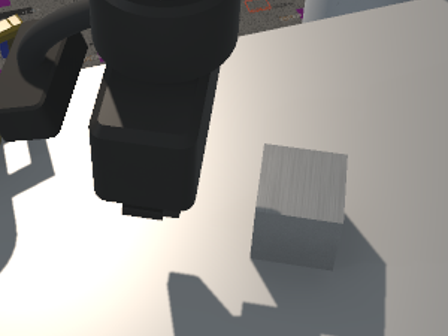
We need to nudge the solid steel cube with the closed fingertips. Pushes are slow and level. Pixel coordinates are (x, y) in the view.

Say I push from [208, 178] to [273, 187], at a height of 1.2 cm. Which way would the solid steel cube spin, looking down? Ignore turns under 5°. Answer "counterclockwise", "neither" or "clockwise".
clockwise
